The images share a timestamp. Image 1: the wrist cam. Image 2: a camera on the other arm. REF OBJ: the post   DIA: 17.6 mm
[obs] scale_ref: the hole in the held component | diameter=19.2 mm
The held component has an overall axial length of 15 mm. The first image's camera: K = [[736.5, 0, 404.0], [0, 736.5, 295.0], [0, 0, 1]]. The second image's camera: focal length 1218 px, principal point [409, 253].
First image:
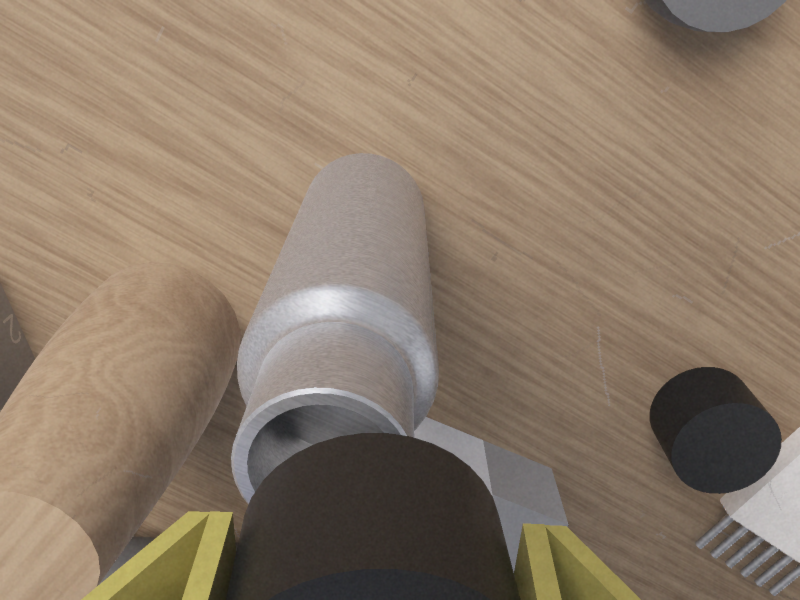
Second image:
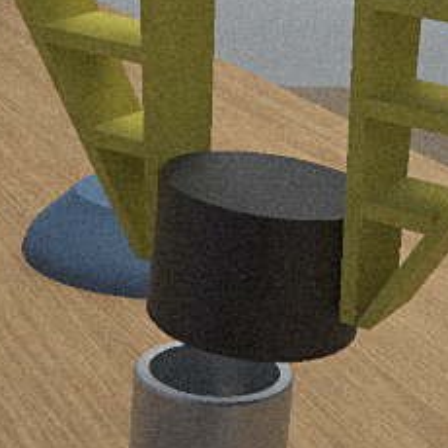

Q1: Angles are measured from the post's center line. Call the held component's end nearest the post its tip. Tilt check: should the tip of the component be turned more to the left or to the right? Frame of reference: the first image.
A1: right

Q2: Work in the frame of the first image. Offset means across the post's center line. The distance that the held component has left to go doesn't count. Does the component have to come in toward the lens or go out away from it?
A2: in

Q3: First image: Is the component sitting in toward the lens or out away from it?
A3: out

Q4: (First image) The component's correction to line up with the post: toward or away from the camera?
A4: Toward

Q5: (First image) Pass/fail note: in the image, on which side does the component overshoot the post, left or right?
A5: Right
